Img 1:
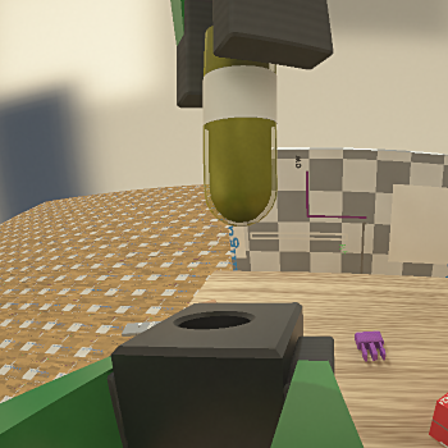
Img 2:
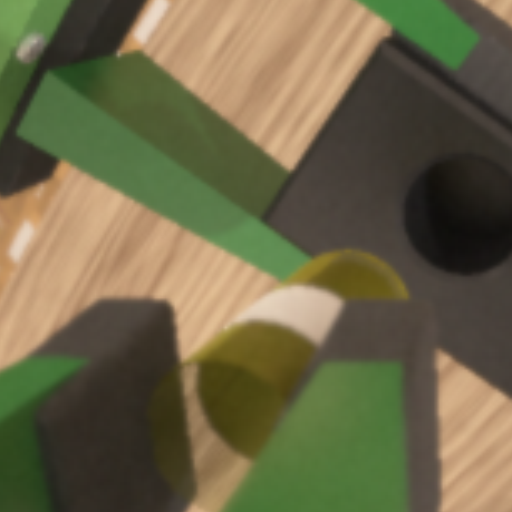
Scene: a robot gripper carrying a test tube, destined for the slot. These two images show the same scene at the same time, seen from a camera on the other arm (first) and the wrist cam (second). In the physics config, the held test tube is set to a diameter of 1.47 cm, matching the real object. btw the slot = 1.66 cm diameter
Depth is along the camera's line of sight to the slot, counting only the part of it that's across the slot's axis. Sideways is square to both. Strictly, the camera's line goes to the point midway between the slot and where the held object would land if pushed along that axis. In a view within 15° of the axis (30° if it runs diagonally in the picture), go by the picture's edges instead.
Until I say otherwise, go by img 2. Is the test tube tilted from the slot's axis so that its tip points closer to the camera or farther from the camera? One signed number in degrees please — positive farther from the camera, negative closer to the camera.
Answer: 1.1

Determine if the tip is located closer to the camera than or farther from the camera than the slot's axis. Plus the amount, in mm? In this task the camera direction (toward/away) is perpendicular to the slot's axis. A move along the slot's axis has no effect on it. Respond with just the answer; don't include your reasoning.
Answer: farther, 7.8 mm

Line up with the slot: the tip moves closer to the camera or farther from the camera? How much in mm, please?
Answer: closer, 7.8 mm

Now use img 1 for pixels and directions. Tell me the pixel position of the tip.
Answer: (242, 226)

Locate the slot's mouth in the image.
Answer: (214, 319)

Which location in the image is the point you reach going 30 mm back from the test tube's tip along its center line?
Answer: (240, 81)

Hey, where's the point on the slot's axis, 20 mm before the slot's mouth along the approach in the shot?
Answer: (210, 228)

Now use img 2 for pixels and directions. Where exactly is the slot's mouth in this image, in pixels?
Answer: (461, 219)

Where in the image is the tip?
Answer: (364, 296)

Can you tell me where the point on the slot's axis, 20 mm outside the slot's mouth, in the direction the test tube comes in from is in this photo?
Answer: (436, 267)

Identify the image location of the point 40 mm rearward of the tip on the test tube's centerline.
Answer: (228, 437)

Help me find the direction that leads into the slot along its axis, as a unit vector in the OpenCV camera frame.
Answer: [0.10, -0.32, 0.94]

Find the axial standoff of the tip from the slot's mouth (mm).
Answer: 20.1 mm

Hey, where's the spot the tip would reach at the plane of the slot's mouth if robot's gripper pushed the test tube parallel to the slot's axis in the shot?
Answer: (399, 245)

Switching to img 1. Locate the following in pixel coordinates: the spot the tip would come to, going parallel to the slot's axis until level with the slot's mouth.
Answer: (245, 324)

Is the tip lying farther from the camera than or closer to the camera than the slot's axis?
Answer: closer
